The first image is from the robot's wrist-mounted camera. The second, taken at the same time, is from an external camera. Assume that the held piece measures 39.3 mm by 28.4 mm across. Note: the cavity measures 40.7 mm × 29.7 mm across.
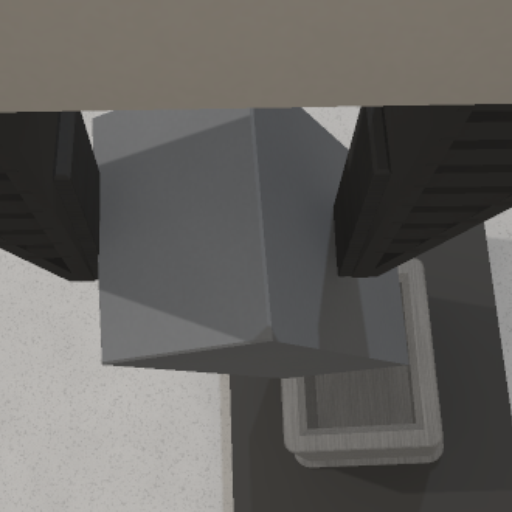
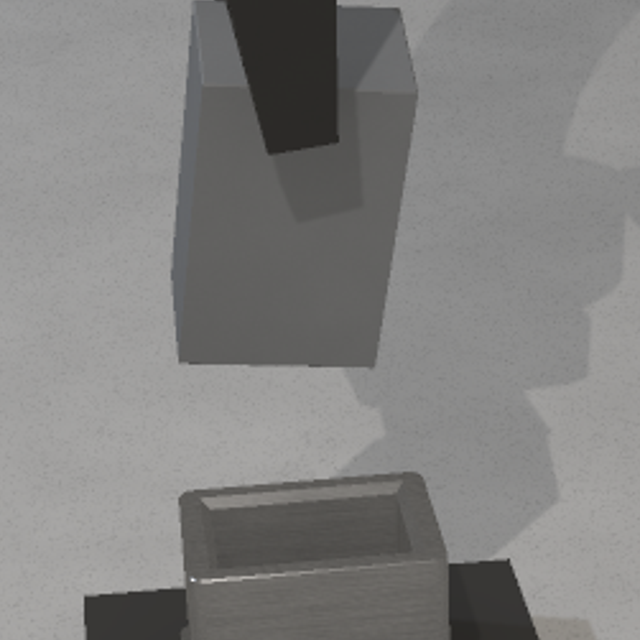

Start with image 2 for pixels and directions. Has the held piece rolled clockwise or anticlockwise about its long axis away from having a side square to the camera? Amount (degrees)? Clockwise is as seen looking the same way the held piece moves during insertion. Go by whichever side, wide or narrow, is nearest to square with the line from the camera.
Anticlockwise, 9°
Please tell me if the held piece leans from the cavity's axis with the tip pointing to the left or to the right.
Left
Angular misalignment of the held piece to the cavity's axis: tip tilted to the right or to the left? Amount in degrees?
Left, 8°
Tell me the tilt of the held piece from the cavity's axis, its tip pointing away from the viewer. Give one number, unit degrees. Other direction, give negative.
16
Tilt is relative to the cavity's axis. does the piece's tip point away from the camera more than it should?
yes
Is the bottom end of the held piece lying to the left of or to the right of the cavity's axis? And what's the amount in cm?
Left, 0.6 cm
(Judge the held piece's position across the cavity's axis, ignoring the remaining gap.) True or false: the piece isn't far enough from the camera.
True
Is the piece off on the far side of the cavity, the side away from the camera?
No
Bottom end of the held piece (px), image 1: (336, 284)
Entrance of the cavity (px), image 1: (354, 353)
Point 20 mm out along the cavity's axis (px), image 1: (349, 336)
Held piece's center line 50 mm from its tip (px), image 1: (223, 238)
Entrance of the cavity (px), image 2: (309, 524)
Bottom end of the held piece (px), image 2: (271, 322)
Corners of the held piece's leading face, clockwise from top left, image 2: (170, 276), (360, 281), (375, 369), (178, 365)
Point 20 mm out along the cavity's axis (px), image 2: (305, 438)
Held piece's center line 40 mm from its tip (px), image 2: (290, 157)
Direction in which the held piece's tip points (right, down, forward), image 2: [-0.10, 0.70, 0.71]
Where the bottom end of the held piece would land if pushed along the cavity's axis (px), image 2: (283, 527)
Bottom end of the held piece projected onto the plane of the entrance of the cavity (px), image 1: (350, 333)
